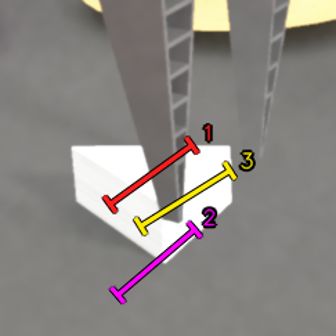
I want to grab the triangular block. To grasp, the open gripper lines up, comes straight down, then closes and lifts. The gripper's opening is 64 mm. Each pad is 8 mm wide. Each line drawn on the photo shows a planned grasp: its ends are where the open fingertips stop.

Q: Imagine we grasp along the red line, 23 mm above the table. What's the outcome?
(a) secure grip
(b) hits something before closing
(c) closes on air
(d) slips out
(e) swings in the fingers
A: a
